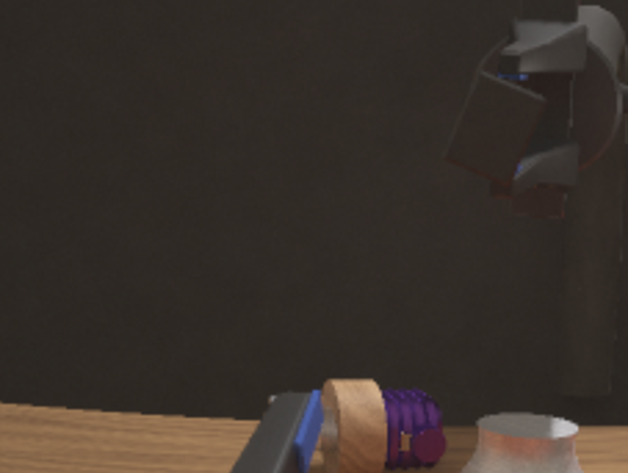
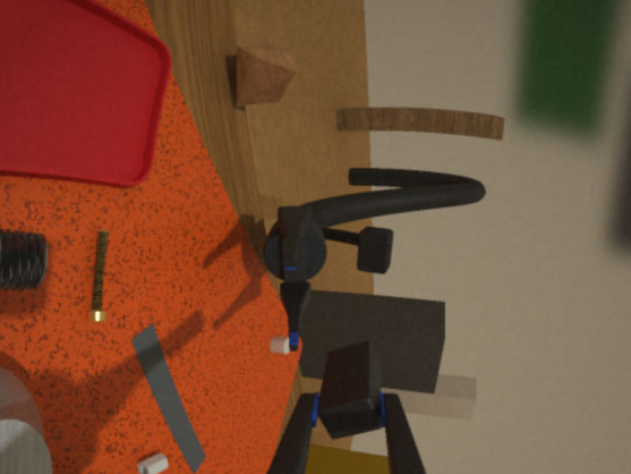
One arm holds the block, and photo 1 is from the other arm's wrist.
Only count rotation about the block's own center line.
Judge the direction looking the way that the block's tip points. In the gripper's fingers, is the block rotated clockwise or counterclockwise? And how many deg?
Counterclockwise, 20°

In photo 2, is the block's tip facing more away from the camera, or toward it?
Away

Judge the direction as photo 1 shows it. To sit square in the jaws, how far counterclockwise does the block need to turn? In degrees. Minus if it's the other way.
20

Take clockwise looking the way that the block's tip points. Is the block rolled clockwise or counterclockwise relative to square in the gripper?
Counterclockwise

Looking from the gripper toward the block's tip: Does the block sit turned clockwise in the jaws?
No
